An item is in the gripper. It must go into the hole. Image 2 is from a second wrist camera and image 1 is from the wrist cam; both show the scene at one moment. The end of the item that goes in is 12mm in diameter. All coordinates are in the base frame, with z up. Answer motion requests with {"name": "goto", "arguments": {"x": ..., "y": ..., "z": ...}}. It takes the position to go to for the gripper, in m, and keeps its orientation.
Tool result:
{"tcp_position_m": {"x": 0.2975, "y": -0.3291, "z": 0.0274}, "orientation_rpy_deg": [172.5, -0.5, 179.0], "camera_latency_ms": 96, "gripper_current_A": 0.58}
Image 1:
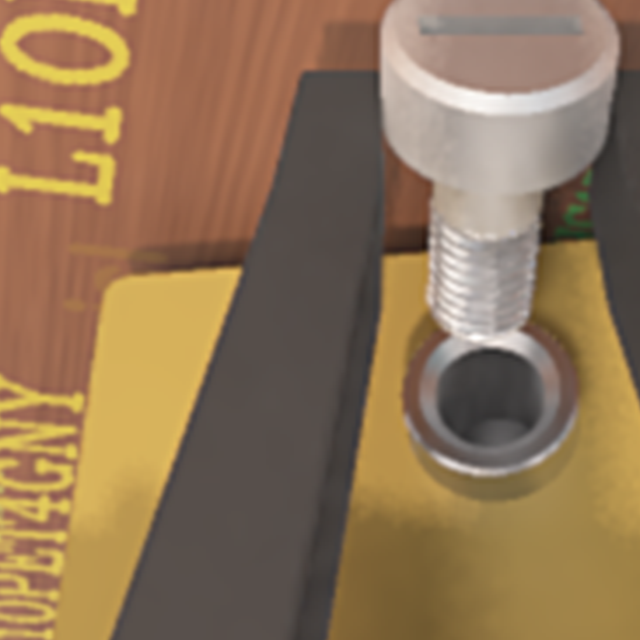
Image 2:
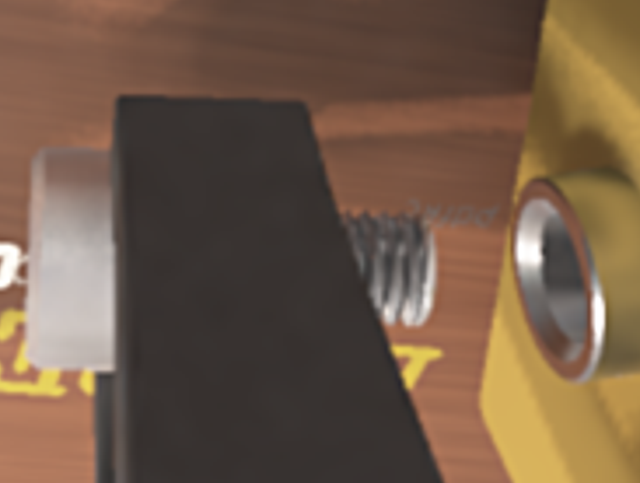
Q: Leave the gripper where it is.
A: {"name": "goto", "arguments": {"x": 0.2975, "y": -0.3291, "z": 0.0274}}
